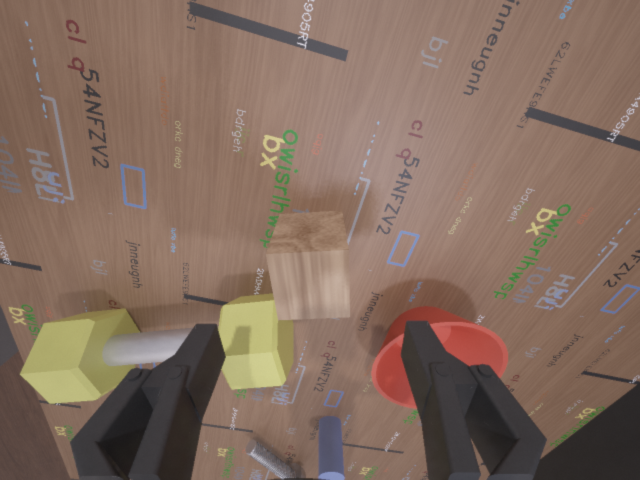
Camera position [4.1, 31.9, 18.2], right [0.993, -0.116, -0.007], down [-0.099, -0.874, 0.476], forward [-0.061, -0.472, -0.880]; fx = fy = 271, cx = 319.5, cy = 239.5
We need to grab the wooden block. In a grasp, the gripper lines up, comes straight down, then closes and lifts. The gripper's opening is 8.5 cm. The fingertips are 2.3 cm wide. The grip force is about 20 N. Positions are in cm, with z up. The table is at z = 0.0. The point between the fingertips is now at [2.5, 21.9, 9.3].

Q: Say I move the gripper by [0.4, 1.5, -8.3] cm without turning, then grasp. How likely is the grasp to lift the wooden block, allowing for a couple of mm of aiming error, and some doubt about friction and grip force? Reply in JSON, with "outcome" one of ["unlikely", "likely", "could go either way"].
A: {"outcome": "likely"}

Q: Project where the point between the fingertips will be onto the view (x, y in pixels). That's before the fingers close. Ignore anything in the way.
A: [317, 231]

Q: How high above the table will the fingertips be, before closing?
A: 1.0 cm
